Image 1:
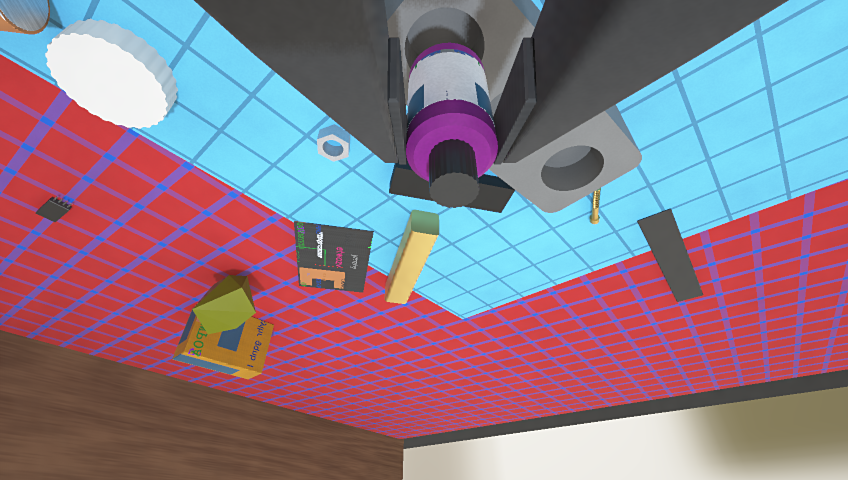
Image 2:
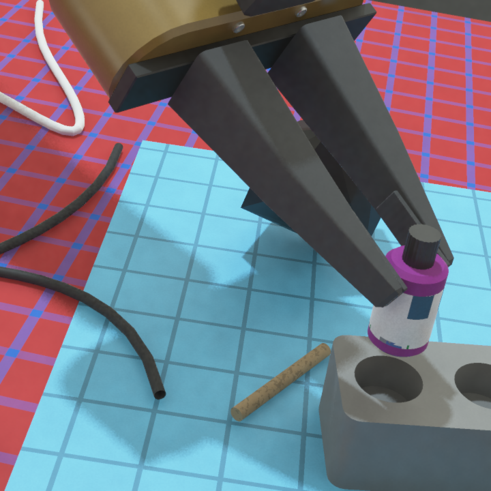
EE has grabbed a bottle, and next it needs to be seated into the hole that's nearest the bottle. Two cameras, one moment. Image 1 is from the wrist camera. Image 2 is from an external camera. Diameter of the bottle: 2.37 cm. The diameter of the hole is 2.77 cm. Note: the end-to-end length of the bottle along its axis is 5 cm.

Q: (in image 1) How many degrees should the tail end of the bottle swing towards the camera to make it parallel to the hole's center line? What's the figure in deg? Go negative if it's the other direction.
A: 0
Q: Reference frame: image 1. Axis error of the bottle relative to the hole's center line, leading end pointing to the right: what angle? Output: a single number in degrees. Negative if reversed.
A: 0
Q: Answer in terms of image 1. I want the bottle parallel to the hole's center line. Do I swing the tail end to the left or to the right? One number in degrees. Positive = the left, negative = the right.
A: 0
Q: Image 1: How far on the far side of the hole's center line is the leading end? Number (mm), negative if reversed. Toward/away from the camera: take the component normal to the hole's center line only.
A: -1
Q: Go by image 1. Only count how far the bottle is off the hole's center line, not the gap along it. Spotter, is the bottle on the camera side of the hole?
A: Yes
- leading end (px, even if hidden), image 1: (446, 77)
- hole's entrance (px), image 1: (444, 50)
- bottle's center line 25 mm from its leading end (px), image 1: (449, 126)
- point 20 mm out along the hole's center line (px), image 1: (446, 81)
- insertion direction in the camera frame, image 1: [0.00, -0.79, 0.61]
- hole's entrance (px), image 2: (388, 378)
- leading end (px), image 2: (396, 340)
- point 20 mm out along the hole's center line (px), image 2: (398, 340)
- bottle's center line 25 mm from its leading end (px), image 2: (410, 288)
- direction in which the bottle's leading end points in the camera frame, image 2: [-0.12, 0.82, 0.56]
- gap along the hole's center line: 19 mm
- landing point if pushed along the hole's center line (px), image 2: (386, 377)
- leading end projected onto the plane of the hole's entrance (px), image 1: (444, 47)
